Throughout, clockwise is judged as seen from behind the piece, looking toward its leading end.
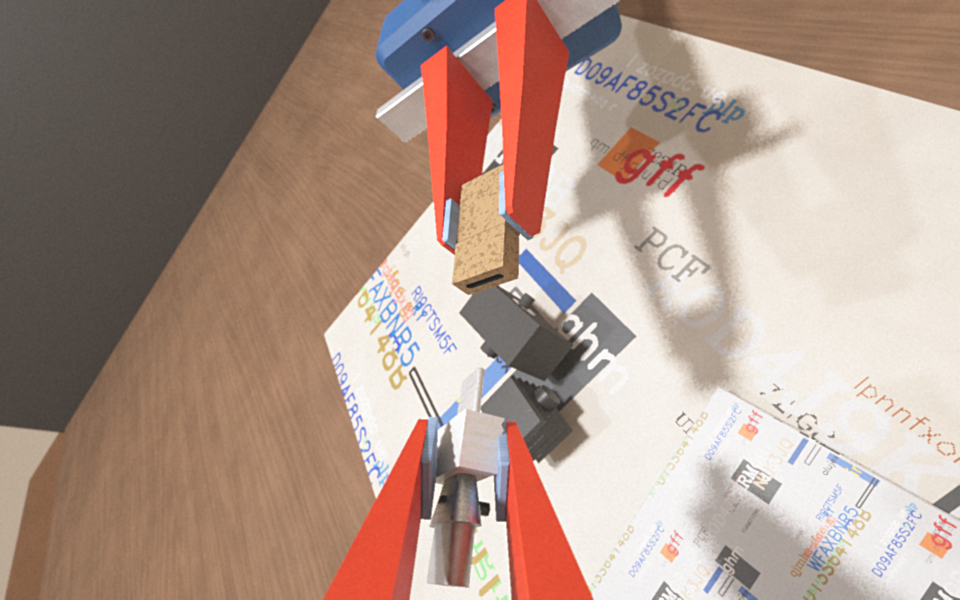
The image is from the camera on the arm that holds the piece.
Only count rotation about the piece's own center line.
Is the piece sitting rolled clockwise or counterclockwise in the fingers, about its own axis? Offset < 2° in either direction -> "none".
clockwise
